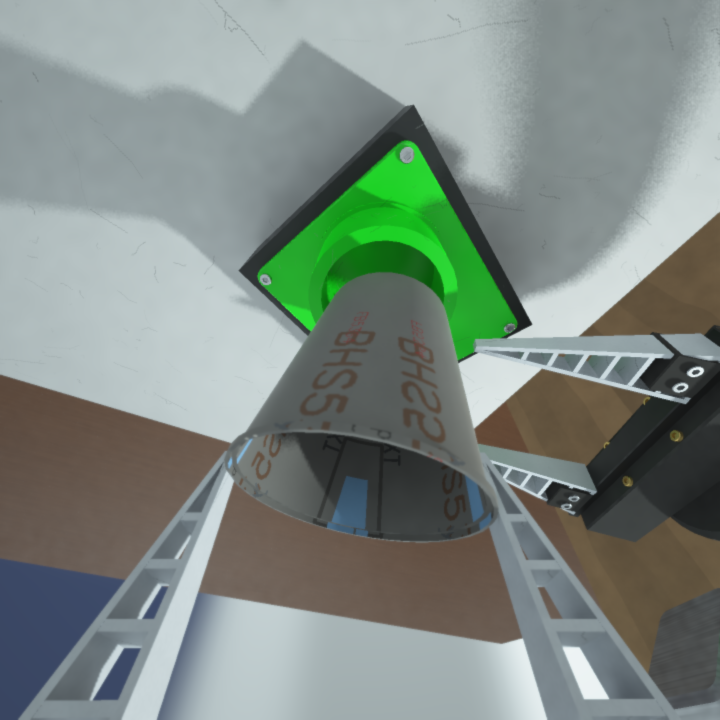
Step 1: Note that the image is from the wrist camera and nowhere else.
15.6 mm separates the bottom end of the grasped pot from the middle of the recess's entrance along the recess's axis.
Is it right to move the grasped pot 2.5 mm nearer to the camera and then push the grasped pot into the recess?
No. Swing the grasped pot's back end 9.3° to the right and 8.2° nearer to the camera, pivoting on its leading end. Then make that move, and slide it straight in.
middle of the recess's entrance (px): [382, 302]
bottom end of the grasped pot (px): [386, 324]
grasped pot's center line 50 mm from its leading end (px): [369, 419]
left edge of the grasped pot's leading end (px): [330, 322]
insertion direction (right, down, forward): [0.03, -0.62, 0.79]
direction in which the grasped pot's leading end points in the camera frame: [0.17, -0.72, 0.67]
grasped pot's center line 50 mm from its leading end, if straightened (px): [392, 406]
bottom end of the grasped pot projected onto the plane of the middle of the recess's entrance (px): [385, 307]
